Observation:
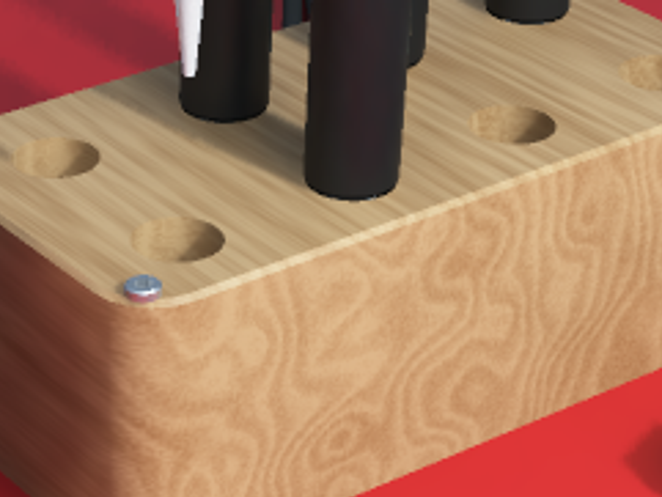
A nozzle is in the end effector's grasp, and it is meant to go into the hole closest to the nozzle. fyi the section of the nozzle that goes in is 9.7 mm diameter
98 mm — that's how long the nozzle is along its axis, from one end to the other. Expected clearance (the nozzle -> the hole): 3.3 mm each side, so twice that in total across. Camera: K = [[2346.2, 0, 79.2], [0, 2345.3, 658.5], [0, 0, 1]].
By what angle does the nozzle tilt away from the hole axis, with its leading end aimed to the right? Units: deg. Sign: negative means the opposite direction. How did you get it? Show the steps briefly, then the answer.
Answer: Leading end at (189, 74)
10 mm back along its center line: (189, 14)
If it were straight, that would be at (190, 16)
The difference has a component of 1.1 px to the left
At about 6.22 px/mm, that's 1.1 / 6.22 = 0.2 mm
Its tail end leans asin(0.2 / 10) = 1° that way, so its leading end points to the right
Final answer: 1
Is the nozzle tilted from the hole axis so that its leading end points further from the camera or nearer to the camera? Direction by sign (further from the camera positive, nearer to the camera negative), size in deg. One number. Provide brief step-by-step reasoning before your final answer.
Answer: Leading end at (189, 74)
10 mm back along its center line: (189, 14)
If it were straight, that would be at (190, 16)
The difference has a component of 2.5 px further from the camera
At about 2.53 px/mm, that's 2.5 / 2.53 = 1.0 mm
Its tail end leans asin(1.0 / 10) = 6° that way, so its leading end points nearer to the camera
Final answer: -6
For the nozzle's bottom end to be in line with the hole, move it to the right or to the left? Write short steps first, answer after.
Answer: Leading end at (189, 74), hole at (177, 239)
Gap along the axis ≈ 29.7 mm
Pushed straight in, it lands at (187, 236)
Its miss has a component of 10.0 px to the right
Scale that way ≈ 5.85 px/mm
Offset = 10.0 / 5.85 = 1.7 mm
Final answer: left
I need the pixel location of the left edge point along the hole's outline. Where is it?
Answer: (129, 239)
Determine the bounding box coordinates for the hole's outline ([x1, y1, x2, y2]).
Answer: [129, 217, 224, 262]
